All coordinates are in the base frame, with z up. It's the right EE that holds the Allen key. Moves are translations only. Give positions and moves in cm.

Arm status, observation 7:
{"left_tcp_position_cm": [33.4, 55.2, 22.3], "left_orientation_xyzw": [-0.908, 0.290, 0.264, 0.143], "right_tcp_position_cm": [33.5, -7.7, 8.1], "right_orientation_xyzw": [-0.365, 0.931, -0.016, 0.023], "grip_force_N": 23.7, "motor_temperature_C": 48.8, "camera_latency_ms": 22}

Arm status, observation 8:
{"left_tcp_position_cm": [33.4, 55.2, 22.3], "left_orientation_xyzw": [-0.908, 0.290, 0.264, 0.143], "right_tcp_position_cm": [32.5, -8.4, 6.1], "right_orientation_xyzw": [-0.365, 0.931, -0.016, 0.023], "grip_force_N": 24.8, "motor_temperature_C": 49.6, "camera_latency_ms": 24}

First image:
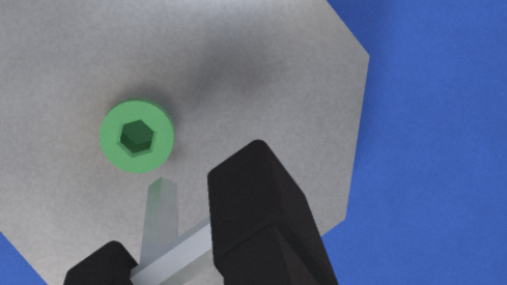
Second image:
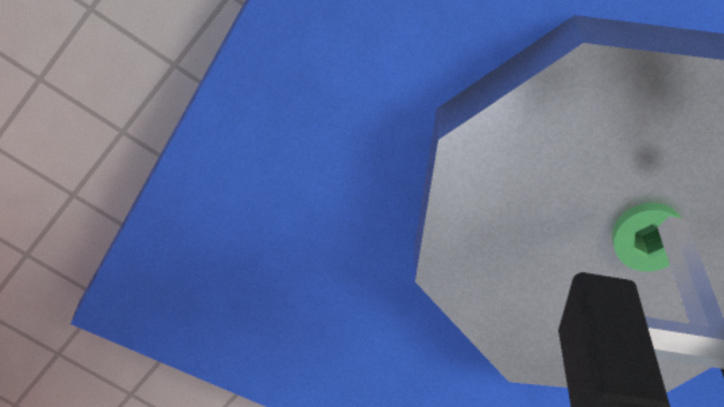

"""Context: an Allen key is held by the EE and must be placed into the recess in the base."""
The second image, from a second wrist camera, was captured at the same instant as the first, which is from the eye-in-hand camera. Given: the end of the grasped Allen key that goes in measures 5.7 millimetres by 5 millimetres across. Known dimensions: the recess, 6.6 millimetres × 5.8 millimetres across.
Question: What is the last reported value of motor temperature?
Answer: 49.6 C
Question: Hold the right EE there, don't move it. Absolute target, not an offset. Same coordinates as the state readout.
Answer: [32.5, -8.4, 6.1]
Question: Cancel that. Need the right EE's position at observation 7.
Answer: [33.5, -7.7, 8.1]
